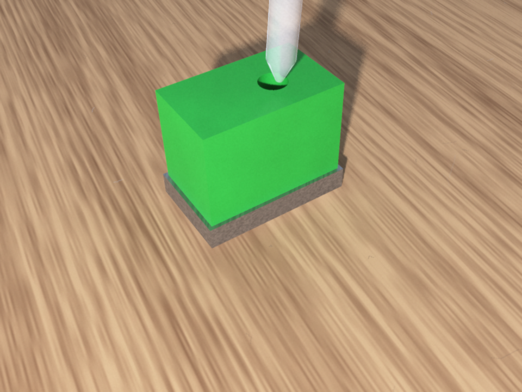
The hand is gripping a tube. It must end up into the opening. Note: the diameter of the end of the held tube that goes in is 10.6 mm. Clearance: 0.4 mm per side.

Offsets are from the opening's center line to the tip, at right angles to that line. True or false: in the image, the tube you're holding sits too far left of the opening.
False
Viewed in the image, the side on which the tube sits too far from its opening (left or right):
Right
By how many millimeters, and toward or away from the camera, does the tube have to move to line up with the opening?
4.8 mm away from the camera.
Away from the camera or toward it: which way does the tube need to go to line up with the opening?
away
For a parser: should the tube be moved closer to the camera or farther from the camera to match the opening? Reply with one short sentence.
It should be moved farther from the camera.
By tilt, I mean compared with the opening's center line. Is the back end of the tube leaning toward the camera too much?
Yes
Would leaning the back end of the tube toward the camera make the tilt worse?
Yes
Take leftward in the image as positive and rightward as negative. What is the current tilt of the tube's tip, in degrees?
4°
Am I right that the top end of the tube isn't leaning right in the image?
No
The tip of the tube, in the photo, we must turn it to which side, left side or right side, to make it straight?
right
